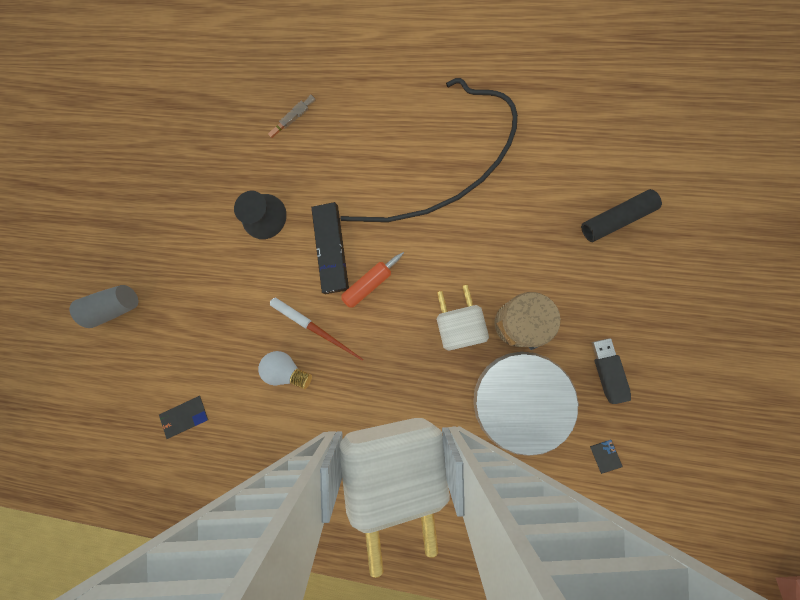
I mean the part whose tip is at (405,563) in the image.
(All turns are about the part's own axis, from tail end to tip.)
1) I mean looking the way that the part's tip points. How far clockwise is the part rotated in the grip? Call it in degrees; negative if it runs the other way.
-17
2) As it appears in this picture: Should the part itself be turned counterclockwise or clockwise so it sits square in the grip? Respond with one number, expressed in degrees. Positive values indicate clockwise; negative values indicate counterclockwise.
17
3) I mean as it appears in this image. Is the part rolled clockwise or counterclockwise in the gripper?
Counterclockwise
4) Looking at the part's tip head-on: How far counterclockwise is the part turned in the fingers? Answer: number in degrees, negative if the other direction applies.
-17
